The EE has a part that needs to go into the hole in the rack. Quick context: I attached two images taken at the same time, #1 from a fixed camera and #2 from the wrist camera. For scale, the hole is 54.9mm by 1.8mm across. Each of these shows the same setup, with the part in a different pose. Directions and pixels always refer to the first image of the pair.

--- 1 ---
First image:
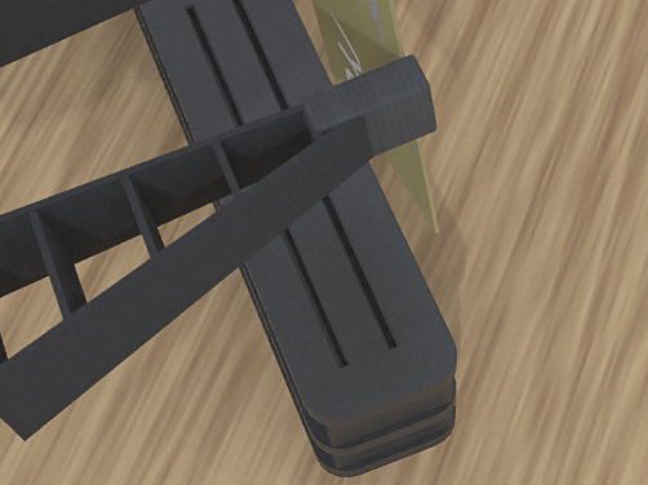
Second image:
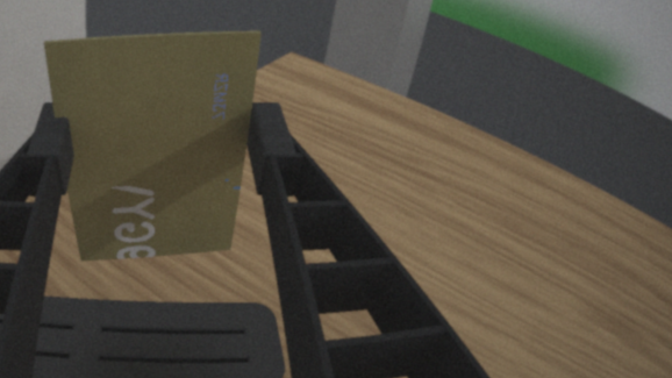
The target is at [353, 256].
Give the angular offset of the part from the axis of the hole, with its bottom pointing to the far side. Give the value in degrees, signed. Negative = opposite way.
-1
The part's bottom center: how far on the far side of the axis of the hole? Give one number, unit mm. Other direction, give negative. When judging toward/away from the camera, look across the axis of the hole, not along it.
11.1
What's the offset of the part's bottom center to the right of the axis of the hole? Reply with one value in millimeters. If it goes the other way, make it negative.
10.0

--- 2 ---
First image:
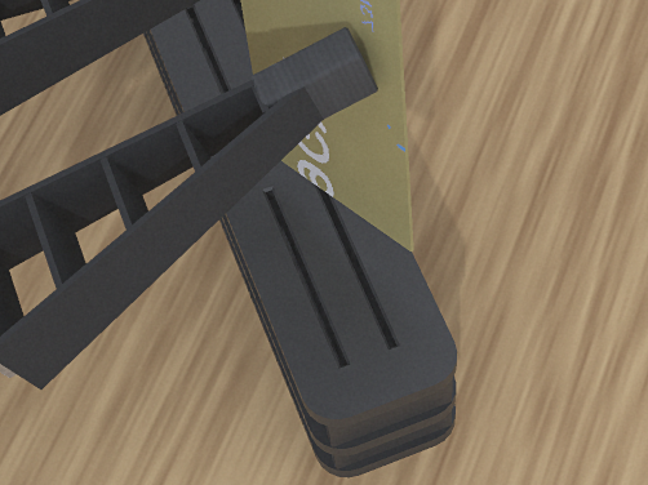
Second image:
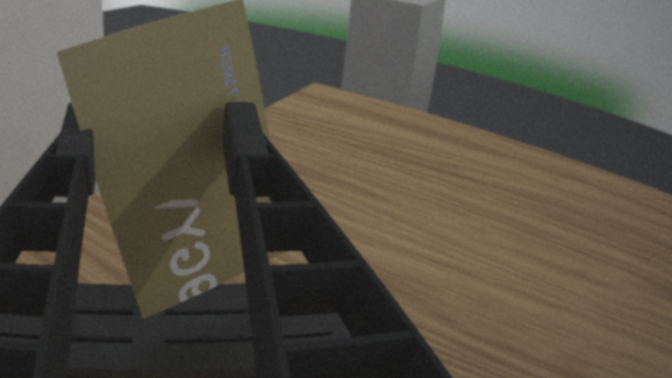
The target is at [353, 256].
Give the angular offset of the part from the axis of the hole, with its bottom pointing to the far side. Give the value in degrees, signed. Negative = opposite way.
-14
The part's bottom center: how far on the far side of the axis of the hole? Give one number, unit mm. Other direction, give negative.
10.0
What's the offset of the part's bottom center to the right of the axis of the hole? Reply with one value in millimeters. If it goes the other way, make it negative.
-2.2

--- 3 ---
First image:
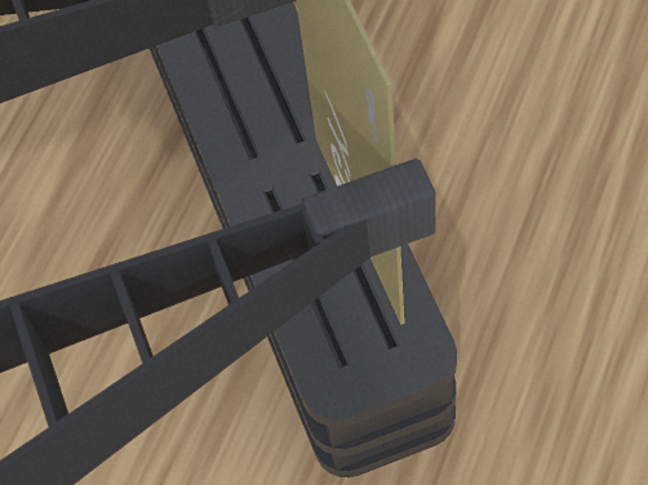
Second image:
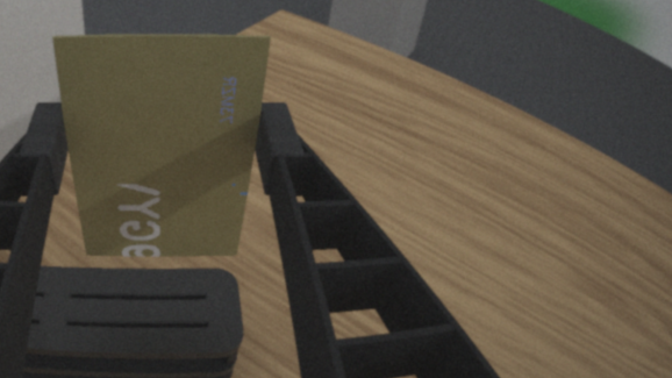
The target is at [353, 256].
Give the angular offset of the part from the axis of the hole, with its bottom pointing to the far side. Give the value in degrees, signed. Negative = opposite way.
0
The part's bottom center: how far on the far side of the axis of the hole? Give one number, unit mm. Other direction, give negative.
-9.4
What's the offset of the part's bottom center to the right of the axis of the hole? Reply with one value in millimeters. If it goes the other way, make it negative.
2.2

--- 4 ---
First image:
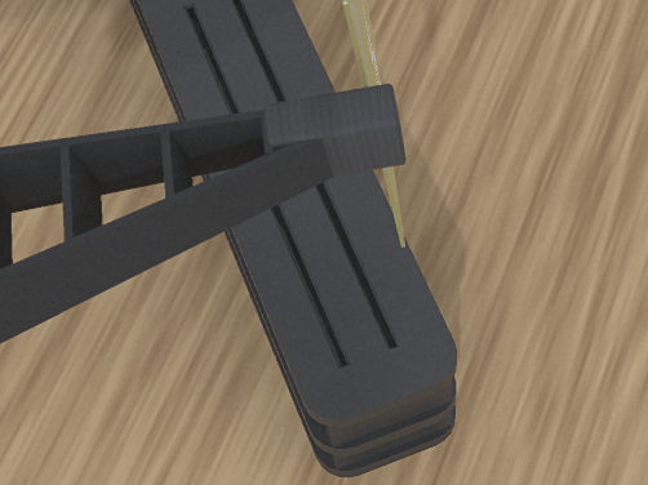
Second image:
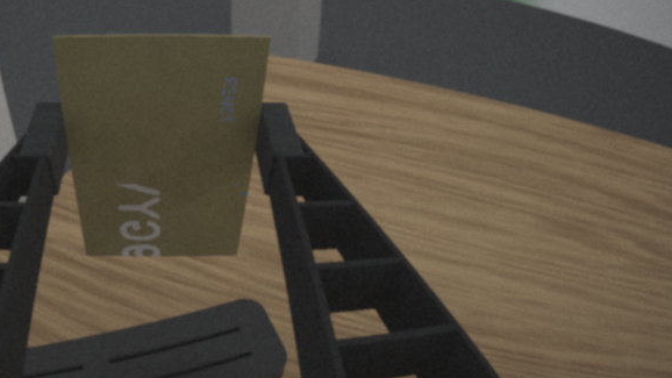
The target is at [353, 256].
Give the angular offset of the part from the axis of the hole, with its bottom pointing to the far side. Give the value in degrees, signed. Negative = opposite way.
4
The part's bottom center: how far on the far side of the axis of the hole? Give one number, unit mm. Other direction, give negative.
3.6
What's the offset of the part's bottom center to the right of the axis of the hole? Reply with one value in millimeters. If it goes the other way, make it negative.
10.8
